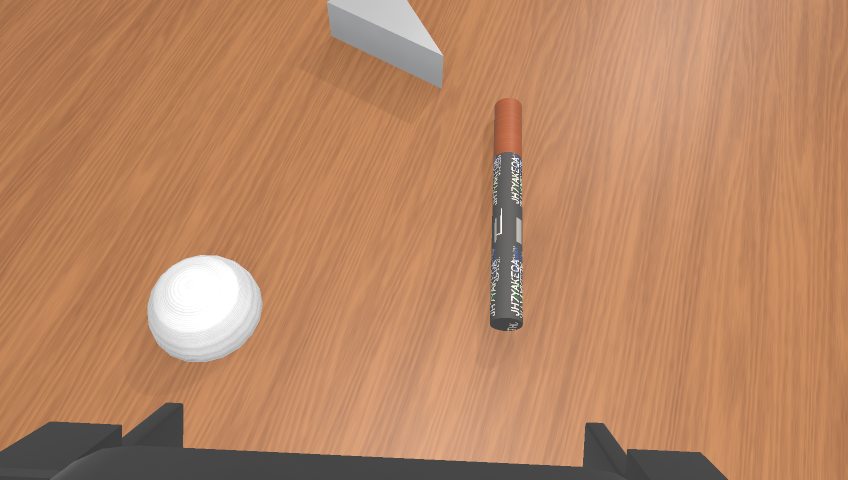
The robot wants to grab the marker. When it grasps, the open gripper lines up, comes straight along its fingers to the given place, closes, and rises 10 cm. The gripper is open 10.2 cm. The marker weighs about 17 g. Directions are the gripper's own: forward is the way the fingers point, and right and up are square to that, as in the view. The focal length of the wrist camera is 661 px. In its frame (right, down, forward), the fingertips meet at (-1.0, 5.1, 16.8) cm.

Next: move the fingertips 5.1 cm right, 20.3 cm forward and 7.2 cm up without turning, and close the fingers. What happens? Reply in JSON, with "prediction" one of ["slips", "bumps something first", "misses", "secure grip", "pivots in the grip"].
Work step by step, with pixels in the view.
Open fingertips: (415, 174) and (599, 182)
Their height above the table: 1.0 cm
Way in: clear.
The fingers overlap it by 1.3 cm from their tips.
Width at the pads: 1.5 cm
Once gripped, the pads press on it head-on.
Weight: about 17 g
Center of mass: (507, 204)
The pads can hold that.
Answer: {"prediction": "secure grip"}

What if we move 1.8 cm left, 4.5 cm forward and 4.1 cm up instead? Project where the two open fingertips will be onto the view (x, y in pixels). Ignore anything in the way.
(181, 253) and (502, 268)
